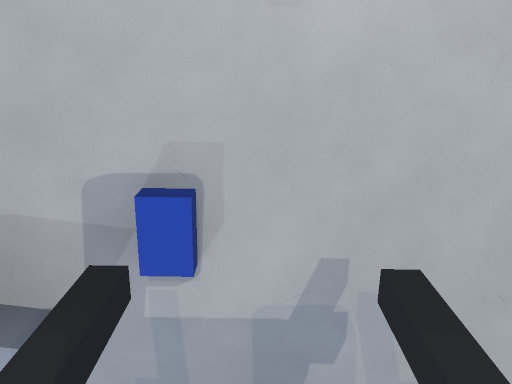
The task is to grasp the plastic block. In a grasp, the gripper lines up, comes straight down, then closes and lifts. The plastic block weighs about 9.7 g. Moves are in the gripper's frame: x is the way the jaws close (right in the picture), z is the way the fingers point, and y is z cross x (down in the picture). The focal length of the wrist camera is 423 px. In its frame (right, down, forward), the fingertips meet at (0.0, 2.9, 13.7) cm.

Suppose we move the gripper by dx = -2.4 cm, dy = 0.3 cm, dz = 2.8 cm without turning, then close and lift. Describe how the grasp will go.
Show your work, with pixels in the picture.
Open fingertips: (89, 251) and (295, 254)
Their height above the table: 2.7 cm
Way in: clear.
Between the pads: nothing. They close 1.4 cm short of it.
Answer: The fingers miss it, and close on air.

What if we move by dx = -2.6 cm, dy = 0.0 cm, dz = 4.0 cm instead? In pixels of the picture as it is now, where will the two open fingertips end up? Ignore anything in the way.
(95, 232) and (288, 234)

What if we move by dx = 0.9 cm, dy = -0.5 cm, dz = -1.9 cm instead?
(143, 298) and (432, 302)

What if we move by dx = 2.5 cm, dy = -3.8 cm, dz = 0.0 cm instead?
(204, 168) and (473, 171)

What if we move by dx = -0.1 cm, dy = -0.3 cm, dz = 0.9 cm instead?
(134, 258) and (368, 261)
